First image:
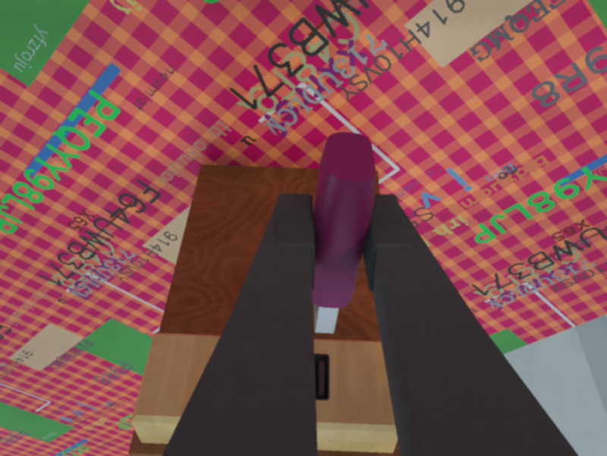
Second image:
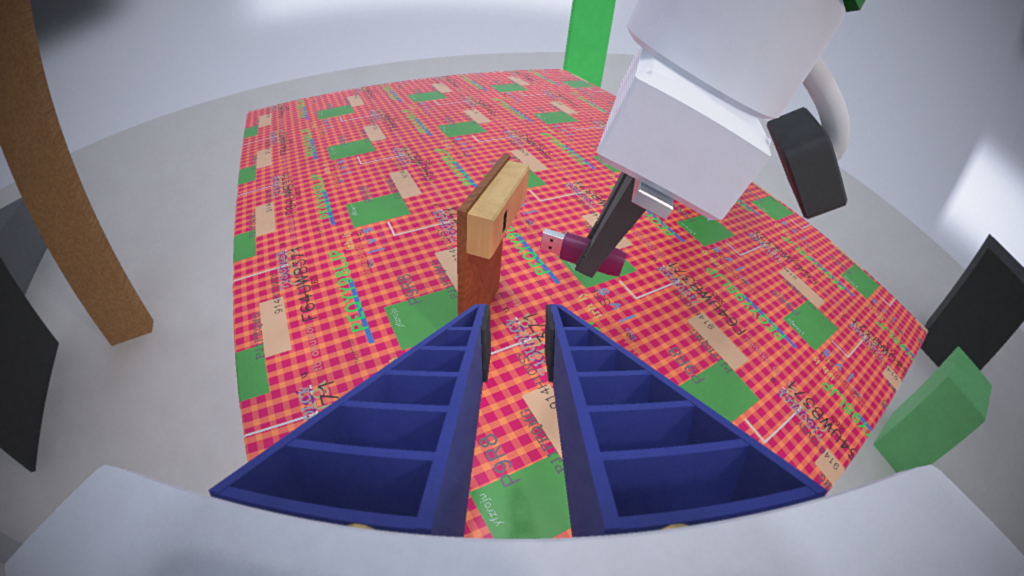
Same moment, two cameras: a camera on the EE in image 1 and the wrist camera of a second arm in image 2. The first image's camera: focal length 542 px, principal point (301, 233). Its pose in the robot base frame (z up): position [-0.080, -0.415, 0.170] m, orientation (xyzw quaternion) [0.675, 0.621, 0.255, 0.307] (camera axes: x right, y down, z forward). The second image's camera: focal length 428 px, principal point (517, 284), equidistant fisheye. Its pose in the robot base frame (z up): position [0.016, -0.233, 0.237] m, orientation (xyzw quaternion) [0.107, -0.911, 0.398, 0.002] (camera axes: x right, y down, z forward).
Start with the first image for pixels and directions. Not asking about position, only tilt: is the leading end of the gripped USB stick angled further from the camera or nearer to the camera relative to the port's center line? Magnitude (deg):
1.3 degrees nearer
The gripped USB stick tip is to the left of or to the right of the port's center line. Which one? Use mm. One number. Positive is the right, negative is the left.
+0.2
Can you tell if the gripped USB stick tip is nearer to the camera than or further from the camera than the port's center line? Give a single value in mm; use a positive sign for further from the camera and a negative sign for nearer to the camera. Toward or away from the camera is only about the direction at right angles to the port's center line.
+4.7
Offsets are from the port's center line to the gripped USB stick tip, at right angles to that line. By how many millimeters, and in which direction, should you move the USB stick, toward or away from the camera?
4.7 mm toward the camera
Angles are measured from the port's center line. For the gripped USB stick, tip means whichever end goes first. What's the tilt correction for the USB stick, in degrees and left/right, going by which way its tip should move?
3.4° right
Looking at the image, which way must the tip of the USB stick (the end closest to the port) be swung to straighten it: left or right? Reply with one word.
right
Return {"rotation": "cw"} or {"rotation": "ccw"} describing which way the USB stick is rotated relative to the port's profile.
{"rotation": "ccw"}
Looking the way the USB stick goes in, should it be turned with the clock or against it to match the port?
With it
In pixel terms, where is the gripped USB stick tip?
(323, 312)
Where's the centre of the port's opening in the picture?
(318, 376)
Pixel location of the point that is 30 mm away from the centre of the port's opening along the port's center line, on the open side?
(323, 309)
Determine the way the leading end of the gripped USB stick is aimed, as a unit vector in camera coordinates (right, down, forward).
[-0.07, 0.69, 0.72]
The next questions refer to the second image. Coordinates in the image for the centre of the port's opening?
(504, 221)
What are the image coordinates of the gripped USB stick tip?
(542, 238)
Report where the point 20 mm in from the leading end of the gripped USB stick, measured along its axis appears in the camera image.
(576, 249)
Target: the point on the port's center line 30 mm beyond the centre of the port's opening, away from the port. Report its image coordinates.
(556, 234)
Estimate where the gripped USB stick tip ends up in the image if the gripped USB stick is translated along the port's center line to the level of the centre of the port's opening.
(503, 228)
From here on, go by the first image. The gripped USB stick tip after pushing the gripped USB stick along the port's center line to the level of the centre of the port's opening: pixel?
(320, 360)
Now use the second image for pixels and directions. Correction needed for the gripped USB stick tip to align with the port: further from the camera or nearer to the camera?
nearer
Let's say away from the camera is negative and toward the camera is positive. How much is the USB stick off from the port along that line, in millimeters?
-2.5 mm
